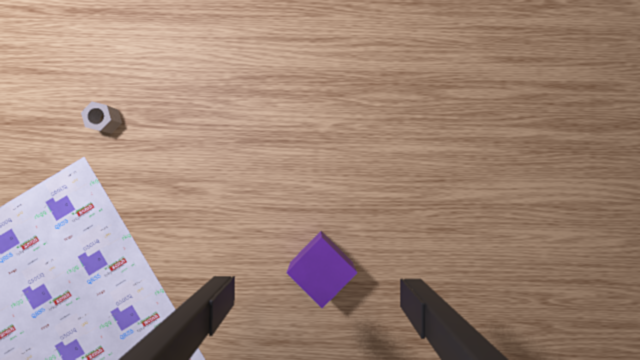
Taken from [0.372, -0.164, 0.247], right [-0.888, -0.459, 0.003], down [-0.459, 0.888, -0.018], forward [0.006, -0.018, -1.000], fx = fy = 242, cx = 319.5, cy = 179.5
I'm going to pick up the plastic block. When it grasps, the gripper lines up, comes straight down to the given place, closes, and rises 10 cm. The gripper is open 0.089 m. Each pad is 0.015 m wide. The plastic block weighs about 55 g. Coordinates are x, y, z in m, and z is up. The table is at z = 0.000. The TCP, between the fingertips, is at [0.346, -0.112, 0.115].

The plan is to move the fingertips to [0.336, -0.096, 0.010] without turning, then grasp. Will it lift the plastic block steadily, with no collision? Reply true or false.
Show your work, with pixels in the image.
Open fingertips: [274, 262] and [365, 263]
Their height above the table: 0.010 m
Way in: clear.
The fingers overlap it by 0.021 m from their tips.
Width at the pads: 0.062 m
Once gripped, the pads press on it head-on.
Weight: about 55 g
Center of mass: [321, 266], 0.002 m horizontally from the middle of where it's gripped
The pads can hold that.
Answer: true
